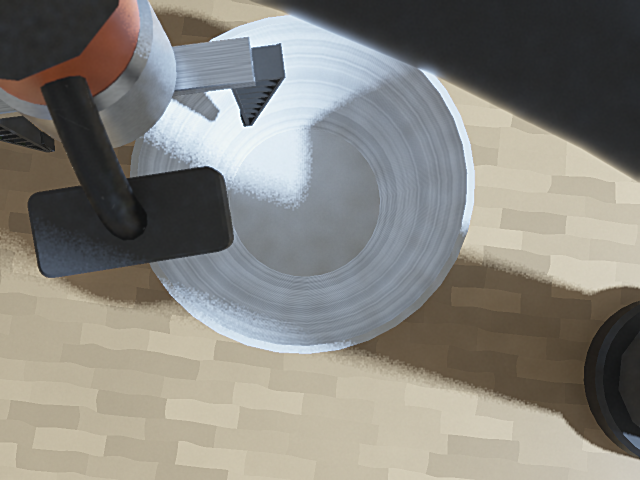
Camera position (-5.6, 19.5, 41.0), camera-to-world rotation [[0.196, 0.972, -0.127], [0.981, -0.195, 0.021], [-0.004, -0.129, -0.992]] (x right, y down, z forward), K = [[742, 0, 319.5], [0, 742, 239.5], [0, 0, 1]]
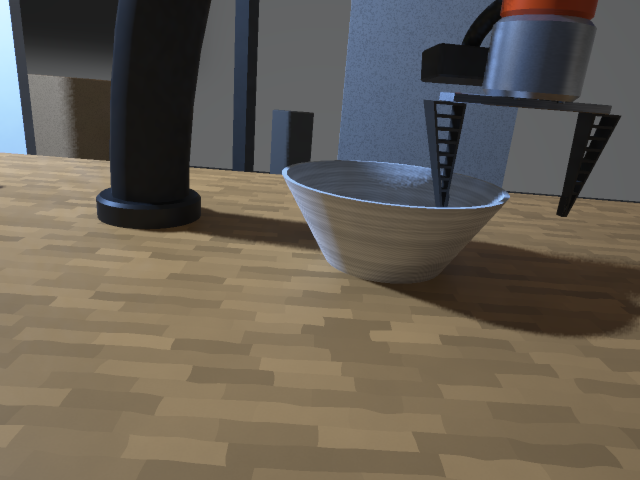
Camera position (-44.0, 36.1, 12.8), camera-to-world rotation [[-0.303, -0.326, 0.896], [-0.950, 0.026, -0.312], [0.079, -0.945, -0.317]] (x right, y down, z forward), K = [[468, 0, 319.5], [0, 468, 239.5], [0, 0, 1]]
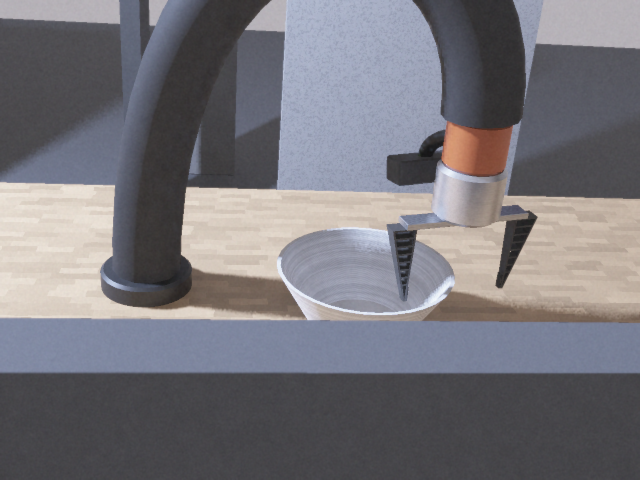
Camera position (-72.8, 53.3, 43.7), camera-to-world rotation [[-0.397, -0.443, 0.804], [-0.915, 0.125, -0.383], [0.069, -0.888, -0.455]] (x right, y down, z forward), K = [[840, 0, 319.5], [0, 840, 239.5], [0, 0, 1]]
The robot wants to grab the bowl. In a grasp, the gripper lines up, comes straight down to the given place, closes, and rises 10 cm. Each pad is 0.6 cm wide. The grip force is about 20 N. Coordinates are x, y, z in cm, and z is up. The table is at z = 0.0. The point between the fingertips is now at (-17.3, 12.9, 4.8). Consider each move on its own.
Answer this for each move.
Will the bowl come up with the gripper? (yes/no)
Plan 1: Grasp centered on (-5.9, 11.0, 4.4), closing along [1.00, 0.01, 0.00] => no
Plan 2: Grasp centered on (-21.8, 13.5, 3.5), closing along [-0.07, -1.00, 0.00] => no
